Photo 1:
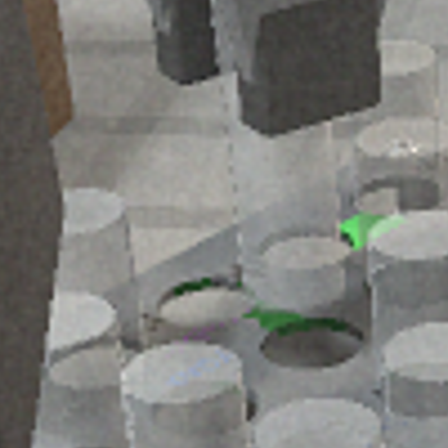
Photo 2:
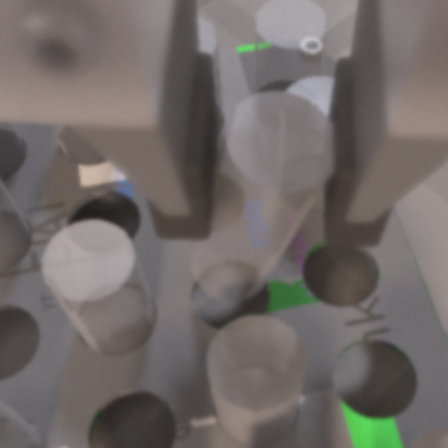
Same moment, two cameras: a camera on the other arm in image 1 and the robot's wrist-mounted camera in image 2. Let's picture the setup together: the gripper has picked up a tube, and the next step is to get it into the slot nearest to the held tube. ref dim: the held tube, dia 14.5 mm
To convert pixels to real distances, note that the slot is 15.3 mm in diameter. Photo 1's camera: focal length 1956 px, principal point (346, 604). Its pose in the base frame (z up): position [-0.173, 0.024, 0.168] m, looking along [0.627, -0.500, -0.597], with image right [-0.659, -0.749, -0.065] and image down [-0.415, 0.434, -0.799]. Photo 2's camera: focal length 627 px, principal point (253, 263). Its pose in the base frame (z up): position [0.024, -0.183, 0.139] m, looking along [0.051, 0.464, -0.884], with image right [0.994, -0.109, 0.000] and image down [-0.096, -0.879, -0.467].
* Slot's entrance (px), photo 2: (230, 294)
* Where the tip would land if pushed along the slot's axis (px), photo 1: (300, 348)

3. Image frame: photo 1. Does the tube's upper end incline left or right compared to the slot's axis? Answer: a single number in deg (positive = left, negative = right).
0.7
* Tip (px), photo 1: (296, 301)
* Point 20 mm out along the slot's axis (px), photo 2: (227, 243)
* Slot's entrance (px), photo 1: (313, 343)
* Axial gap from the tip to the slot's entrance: 8 mm
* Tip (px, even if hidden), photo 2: (229, 266)
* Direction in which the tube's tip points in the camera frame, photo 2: [-0.19, 0.37, 0.91]
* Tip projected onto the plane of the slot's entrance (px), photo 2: (231, 284)
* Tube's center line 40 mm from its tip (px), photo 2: (277, 152)

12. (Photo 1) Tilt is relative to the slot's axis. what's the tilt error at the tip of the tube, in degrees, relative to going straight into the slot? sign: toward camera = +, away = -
+12.3°

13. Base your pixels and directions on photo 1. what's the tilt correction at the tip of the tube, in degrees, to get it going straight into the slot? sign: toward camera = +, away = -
-12.3°

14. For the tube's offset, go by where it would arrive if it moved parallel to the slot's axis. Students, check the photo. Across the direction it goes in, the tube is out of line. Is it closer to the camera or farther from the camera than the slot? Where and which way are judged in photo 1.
Closer

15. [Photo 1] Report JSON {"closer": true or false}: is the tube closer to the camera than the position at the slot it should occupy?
{"closer": true}
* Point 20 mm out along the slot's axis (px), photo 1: (302, 217)
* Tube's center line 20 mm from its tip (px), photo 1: (281, 161)
